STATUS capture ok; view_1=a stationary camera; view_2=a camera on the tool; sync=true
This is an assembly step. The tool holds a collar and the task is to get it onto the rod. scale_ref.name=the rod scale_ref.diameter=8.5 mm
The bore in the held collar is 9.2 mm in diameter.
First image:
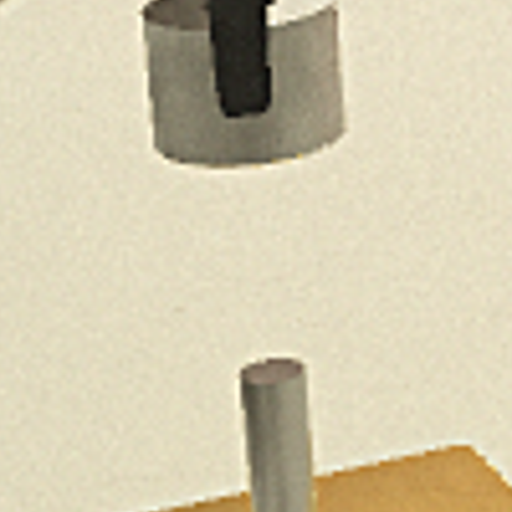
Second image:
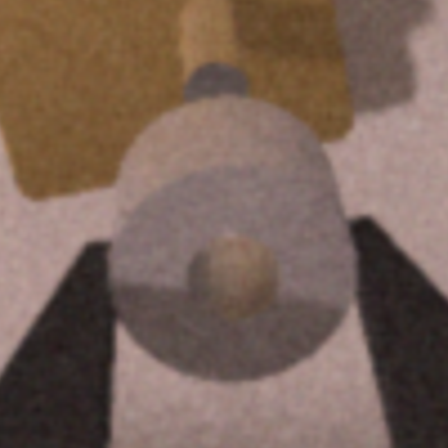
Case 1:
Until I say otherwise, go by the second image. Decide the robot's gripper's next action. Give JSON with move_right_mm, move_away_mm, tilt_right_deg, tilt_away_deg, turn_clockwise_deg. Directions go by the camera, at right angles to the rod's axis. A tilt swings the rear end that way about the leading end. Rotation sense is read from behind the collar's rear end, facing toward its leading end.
{"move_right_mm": -0.1, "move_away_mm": -0.2, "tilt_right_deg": 0, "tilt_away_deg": 0, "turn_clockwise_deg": 0}
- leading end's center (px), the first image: (250, 137)
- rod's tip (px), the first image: (272, 371)
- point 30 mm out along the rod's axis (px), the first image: (252, 147)
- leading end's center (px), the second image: (226, 199)
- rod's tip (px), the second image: (216, 92)
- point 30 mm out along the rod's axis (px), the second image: (225, 192)
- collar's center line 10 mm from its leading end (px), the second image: (230, 241)
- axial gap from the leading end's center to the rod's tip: 31 mm
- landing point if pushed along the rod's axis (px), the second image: (217, 94)
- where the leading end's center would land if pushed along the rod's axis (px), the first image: (270, 371)
